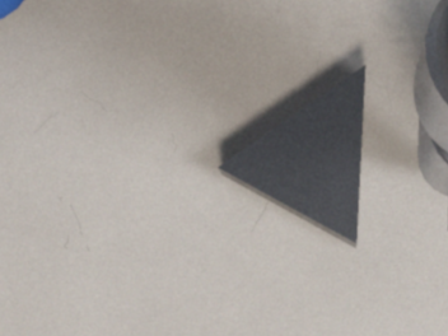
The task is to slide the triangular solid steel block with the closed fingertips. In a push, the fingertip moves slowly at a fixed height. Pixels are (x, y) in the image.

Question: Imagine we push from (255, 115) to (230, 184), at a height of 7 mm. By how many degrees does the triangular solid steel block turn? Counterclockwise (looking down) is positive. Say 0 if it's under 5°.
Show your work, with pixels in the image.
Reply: In the image, it goes mostly down.
The center of mass is at (313, 161).
The push's line passes left of the center of mass.
Pushing down, left of the center of mass, turns it counterclockwise.
Answer: 17
